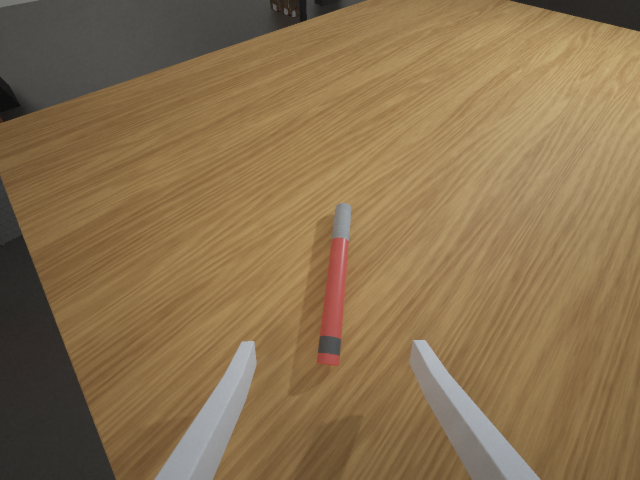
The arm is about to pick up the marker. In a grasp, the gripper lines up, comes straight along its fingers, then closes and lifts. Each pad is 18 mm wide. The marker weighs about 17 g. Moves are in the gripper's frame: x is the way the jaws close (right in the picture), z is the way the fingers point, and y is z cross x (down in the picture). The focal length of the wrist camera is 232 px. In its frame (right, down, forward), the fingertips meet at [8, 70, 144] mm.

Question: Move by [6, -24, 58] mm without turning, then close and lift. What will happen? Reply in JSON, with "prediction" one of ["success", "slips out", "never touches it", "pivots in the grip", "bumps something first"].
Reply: {"prediction": "success"}

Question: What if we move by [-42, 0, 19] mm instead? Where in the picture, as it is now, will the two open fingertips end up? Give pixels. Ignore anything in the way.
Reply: [201, 332] and [340, 331]

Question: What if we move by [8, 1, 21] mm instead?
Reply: [274, 330] and [410, 329]
